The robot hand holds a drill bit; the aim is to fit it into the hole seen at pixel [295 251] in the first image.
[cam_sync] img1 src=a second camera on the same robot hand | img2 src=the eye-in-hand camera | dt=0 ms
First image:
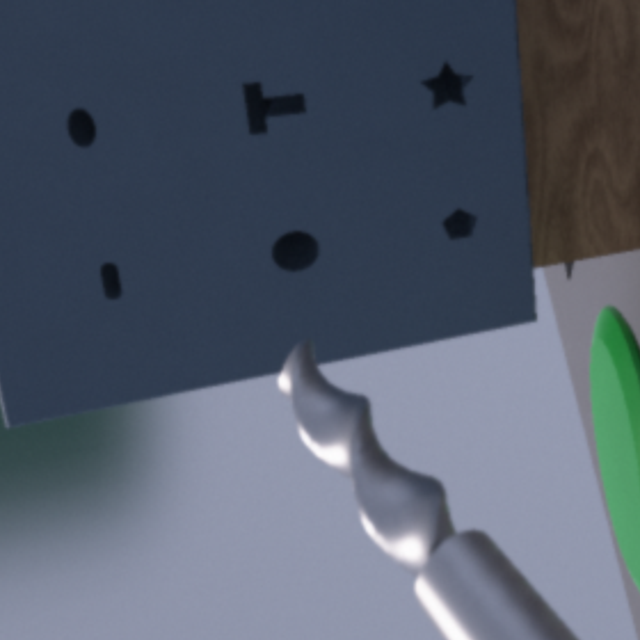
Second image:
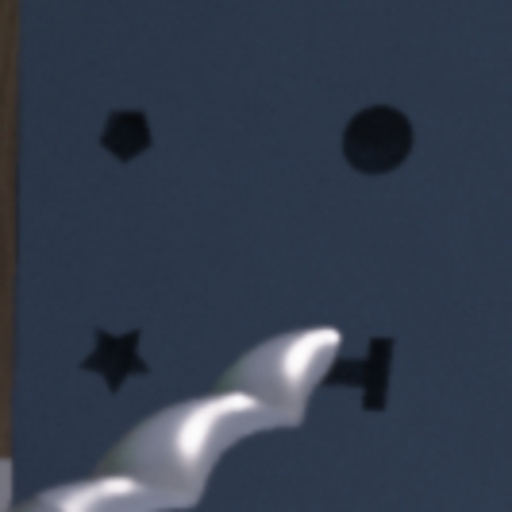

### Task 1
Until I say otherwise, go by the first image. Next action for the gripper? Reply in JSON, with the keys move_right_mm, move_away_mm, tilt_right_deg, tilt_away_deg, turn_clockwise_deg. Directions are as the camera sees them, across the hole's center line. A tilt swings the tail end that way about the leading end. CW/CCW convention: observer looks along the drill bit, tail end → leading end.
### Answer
{"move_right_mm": -3.6, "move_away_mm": 14.7, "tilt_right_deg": -21, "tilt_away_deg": 8, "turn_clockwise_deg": 0}
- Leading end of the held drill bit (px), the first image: (297, 367)
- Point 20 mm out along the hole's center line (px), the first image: (288, 292)
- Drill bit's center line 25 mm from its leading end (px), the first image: (352, 438)
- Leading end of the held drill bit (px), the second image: (309, 363)
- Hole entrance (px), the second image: (377, 140)
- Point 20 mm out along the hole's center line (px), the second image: (379, 165)
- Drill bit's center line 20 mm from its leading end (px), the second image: (233, 417)
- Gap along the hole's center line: 72 mm
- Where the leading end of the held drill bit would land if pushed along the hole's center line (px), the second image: (320, 225)
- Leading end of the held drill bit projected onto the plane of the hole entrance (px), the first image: (320, 196)
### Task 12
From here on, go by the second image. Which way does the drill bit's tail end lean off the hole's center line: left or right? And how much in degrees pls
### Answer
22° left
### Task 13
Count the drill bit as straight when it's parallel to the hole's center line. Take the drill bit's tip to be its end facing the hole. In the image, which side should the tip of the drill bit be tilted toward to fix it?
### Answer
Left
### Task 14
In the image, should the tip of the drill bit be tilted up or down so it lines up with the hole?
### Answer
down
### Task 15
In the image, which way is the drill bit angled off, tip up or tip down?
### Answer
Tip up
